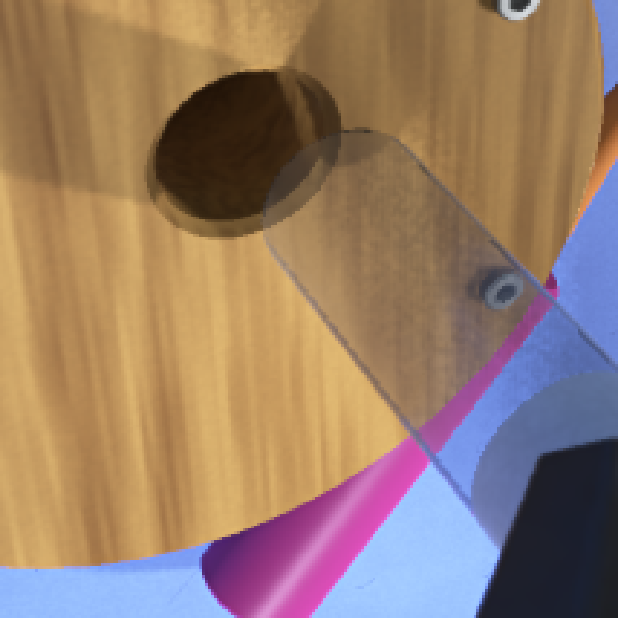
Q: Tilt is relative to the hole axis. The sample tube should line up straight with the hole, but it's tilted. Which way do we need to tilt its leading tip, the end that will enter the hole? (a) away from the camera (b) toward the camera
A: b
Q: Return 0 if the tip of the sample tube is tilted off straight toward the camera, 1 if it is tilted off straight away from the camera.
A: 1
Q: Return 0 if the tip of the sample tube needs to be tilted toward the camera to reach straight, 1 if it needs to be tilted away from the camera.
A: 0
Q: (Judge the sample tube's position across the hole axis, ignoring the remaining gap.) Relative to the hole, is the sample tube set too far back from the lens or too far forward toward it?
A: Too far back from the lens, 4.5 mm.
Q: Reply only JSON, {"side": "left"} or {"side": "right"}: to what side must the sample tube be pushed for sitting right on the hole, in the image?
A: {"side": "left"}
